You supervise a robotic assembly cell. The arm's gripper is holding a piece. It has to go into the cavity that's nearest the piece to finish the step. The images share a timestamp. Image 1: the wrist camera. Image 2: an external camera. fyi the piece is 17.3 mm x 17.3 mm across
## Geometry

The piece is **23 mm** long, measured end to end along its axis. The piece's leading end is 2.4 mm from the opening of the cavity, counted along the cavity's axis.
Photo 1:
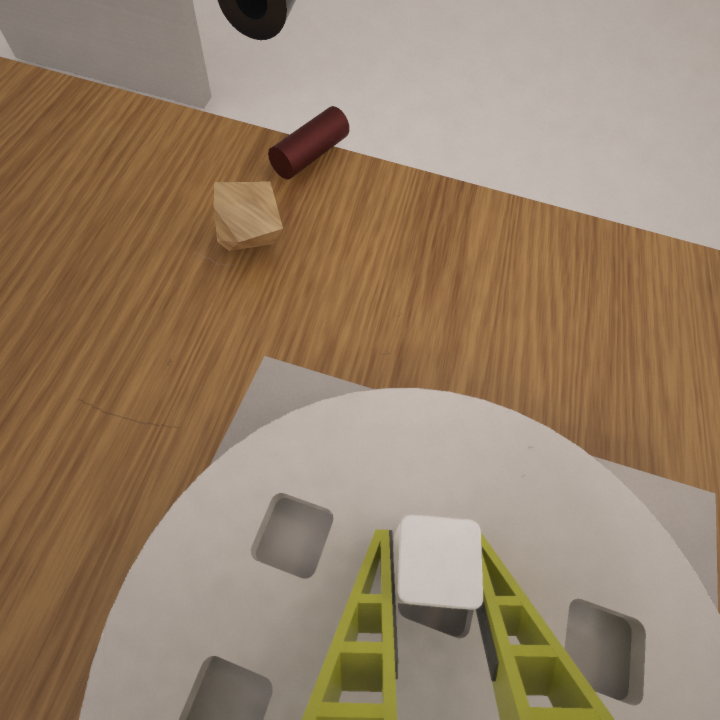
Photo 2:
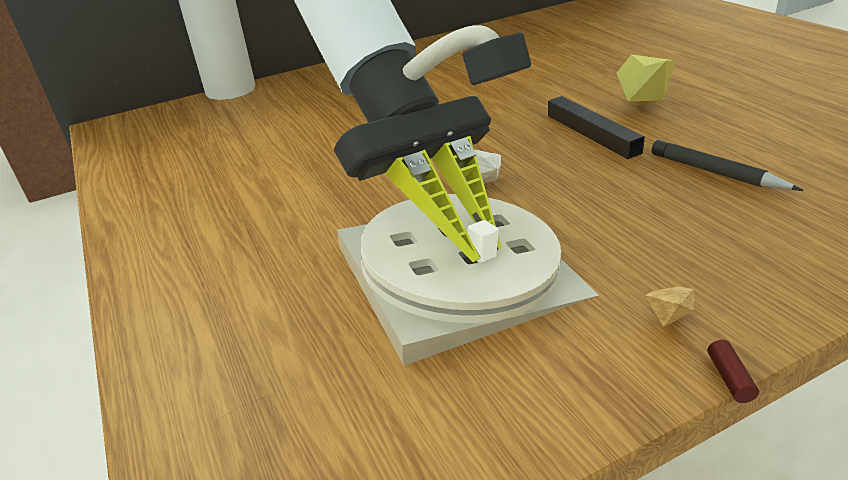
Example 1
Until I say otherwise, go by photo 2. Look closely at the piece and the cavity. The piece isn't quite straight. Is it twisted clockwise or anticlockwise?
anticlockwise
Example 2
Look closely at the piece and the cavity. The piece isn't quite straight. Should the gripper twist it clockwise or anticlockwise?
clockwise
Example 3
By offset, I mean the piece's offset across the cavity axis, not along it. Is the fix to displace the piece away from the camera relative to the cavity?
Yes
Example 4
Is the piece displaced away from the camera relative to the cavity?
No
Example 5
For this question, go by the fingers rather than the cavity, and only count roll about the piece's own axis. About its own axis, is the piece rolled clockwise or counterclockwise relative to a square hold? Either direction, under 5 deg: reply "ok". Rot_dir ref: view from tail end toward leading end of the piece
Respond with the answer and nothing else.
ok
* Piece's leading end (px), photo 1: x=426, y=567
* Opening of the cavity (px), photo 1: x=439, y=588
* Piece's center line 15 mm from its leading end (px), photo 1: x=434, y=562
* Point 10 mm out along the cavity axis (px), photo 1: x=446, y=587
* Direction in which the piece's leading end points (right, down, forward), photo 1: [0.00, 0.47, 0.88]
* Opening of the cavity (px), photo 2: x=473, y=256
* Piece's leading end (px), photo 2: x=481, y=254
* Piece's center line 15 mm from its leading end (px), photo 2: x=482, y=237
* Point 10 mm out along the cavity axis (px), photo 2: x=474, y=244
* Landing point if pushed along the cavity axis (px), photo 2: x=480, y=257
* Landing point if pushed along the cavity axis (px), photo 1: x=425, y=567
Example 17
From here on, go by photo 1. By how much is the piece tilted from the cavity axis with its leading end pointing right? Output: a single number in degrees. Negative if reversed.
-0.5
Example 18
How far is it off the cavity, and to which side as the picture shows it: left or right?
3.4 mm to the left
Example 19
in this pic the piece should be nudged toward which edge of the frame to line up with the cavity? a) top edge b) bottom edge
b
